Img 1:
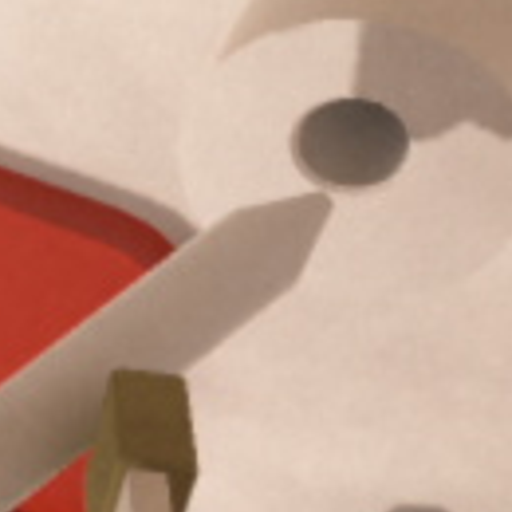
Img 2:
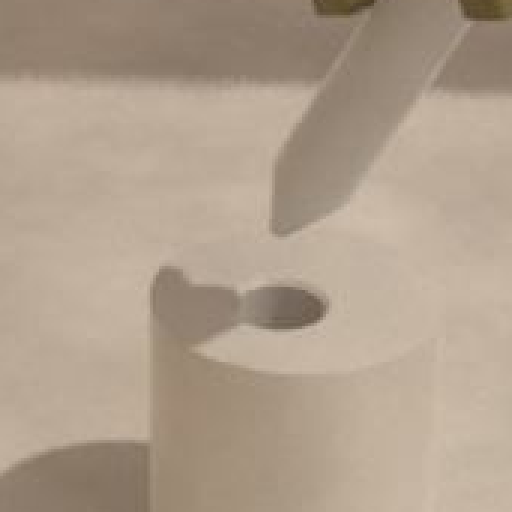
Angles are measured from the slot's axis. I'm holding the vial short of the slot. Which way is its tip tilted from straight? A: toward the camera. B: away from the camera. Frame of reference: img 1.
A

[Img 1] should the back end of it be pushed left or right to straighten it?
right

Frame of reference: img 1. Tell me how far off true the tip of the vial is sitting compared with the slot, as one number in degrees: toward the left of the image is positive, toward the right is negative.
-24.6°

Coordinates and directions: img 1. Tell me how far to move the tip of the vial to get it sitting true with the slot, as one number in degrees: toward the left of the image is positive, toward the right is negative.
24.6°
